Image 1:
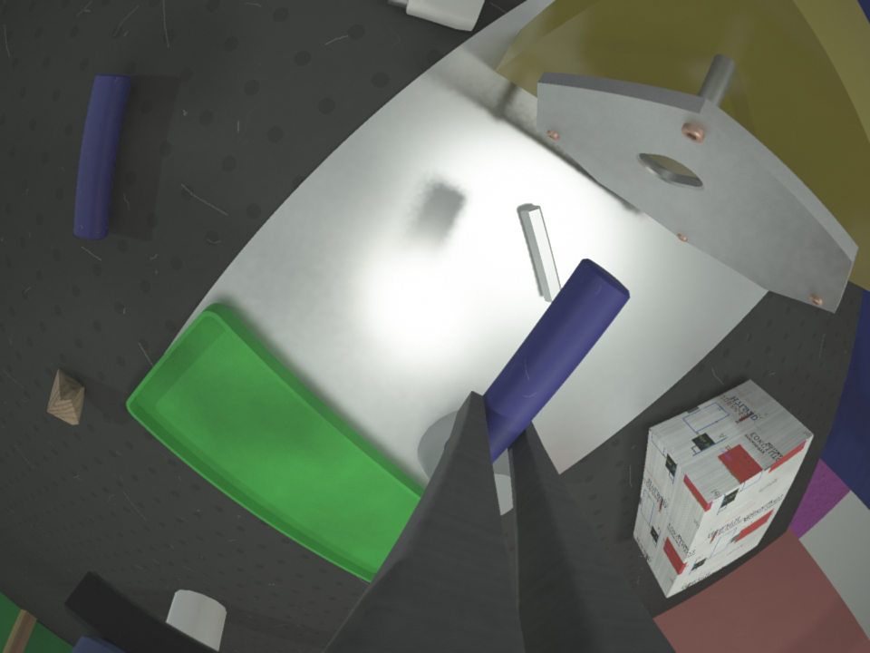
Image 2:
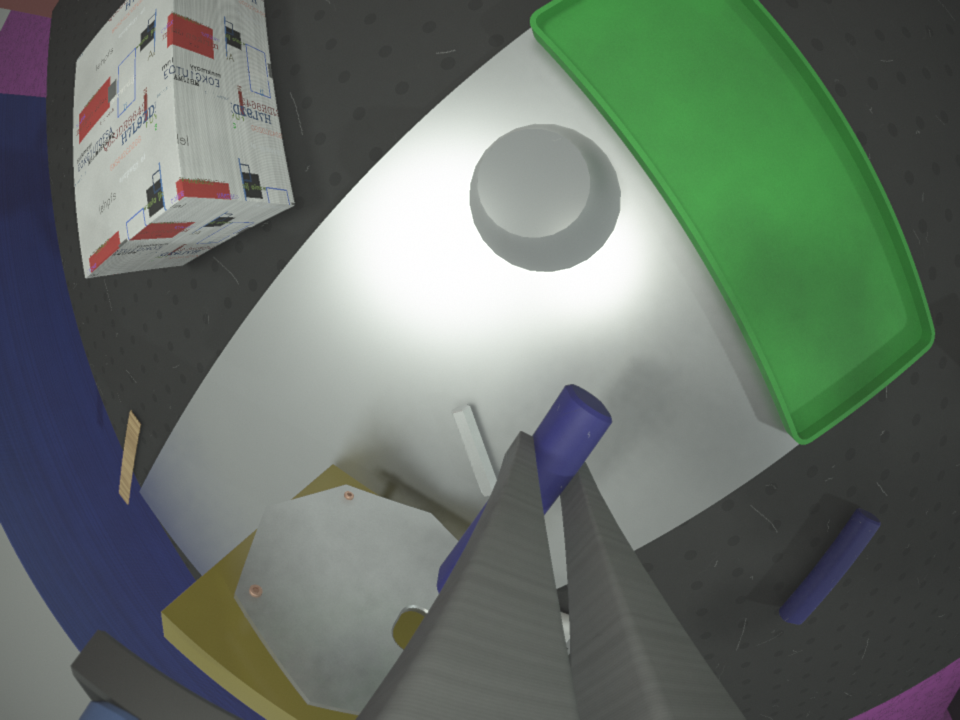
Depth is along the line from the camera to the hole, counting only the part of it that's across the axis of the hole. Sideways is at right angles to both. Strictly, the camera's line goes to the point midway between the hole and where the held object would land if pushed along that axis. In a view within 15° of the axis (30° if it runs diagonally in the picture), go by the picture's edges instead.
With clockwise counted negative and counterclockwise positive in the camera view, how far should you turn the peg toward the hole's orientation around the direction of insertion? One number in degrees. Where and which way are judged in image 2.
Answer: -11°
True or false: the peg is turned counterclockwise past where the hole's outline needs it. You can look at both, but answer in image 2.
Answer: True
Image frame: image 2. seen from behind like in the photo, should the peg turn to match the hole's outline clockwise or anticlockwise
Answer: clockwise
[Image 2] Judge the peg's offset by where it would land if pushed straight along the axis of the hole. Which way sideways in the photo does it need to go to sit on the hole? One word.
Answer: left
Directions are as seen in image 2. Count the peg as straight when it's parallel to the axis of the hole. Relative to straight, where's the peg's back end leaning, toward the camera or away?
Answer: It's leaning away from the camera.
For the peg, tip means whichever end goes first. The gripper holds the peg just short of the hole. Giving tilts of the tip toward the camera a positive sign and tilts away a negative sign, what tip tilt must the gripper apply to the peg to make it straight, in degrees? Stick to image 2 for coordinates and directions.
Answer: -6°
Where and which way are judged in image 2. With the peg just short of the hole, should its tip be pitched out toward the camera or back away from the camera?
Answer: Back away from the camera
